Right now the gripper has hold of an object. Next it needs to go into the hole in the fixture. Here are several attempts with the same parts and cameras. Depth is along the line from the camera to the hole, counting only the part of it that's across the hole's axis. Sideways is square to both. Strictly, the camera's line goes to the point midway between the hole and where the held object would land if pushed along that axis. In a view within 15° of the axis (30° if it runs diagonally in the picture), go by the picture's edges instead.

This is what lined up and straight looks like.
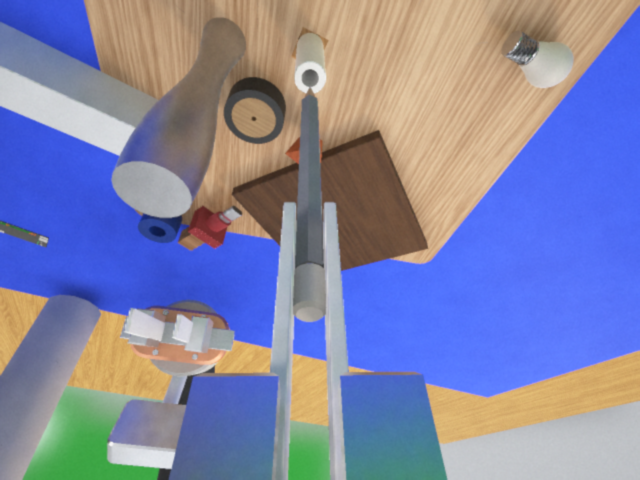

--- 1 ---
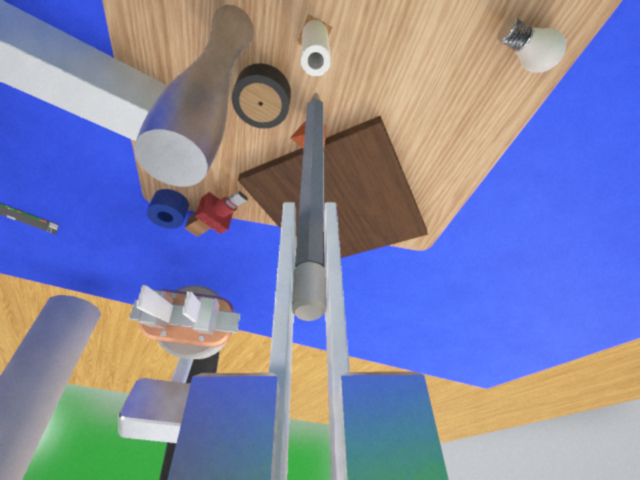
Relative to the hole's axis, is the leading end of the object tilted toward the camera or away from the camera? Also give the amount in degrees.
Away, 1°
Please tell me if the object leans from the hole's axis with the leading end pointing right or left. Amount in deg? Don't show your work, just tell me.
Right, 1°
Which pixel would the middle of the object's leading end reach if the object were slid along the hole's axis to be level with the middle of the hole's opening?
[315, 70]
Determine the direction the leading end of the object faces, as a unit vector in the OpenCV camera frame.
[0.00, -0.69, 0.72]

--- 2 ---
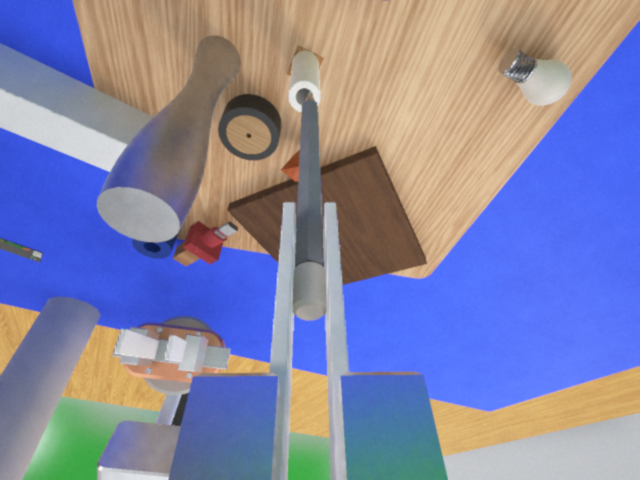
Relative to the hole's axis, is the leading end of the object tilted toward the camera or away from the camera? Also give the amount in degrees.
0°
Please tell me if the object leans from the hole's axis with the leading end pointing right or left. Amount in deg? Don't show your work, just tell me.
0°
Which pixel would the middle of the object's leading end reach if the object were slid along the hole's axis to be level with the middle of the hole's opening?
[310, 90]
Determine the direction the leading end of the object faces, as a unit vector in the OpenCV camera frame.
[-0.02, -0.69, 0.73]

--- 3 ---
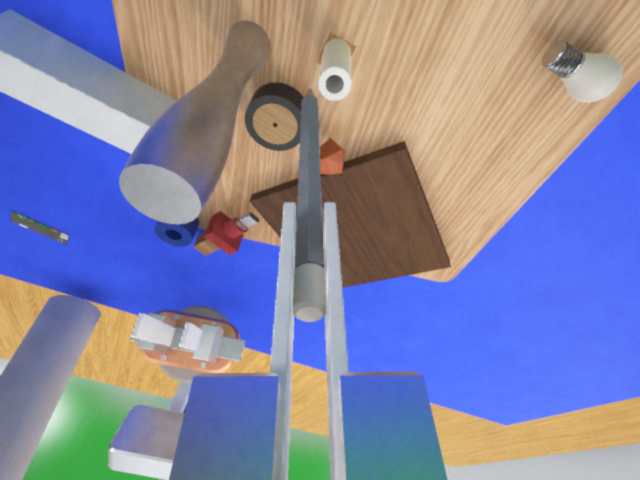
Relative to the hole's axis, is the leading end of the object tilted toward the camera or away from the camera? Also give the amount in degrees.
Toward, 1°
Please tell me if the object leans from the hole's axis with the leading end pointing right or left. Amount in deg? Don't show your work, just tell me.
Left, 4°
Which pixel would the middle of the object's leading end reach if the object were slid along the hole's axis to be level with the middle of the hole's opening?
[310, 86]
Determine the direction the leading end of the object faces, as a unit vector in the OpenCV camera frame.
[-0.02, -0.70, 0.71]

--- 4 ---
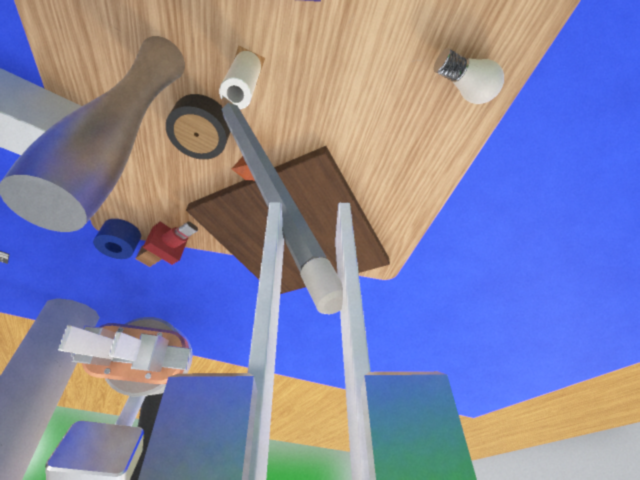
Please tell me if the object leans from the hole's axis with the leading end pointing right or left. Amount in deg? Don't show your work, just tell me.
Left, 19°
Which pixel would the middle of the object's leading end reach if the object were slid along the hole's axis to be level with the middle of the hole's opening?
[227, 85]
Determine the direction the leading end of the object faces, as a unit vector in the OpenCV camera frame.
[-0.38, -0.64, 0.66]

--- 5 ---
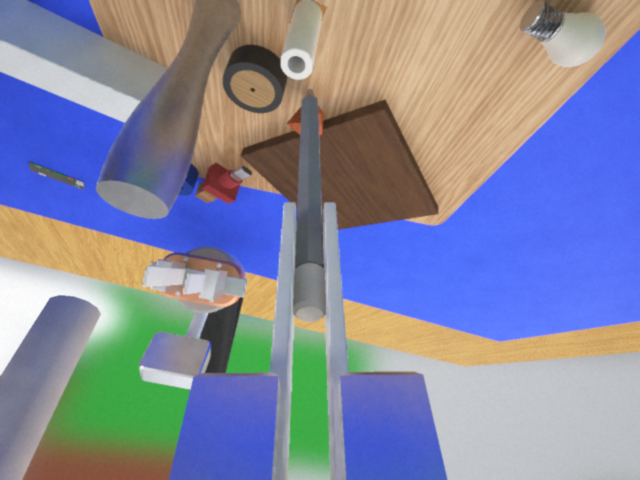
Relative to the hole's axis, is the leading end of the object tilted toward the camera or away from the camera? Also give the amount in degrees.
Away, 14°
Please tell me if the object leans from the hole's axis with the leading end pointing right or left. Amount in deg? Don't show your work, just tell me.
Left, 3°
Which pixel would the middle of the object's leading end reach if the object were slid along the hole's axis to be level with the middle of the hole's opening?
[312, 75]
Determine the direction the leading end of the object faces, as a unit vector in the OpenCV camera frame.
[-0.02, -0.70, 0.71]

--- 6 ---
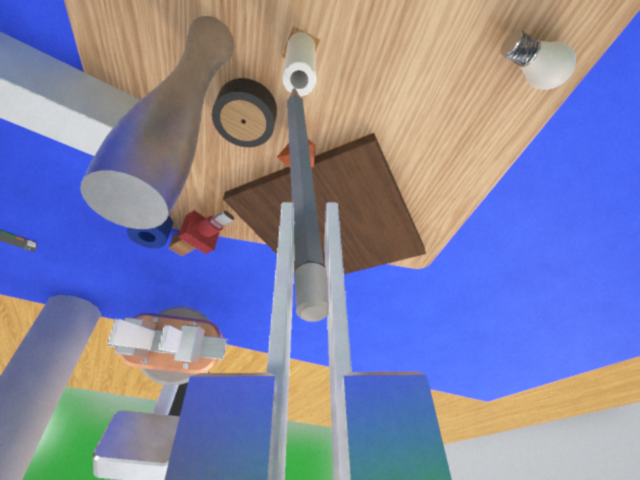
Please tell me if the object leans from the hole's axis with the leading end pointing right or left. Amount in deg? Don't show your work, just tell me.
Left, 4°
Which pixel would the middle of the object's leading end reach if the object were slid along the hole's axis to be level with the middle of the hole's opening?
[294, 85]
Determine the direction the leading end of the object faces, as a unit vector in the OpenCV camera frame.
[-0.09, -0.70, 0.71]

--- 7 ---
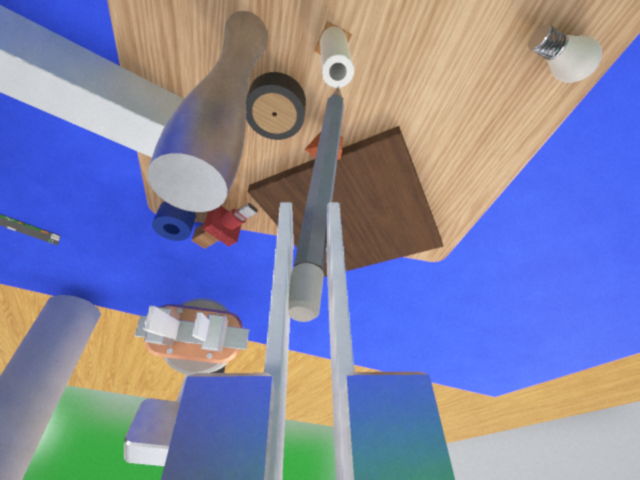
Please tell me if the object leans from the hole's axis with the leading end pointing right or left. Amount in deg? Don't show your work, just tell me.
Right, 7°
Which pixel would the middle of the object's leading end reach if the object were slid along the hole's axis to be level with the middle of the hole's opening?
[337, 77]
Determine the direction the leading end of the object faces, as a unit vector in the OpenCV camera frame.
[0.10, -0.71, 0.70]
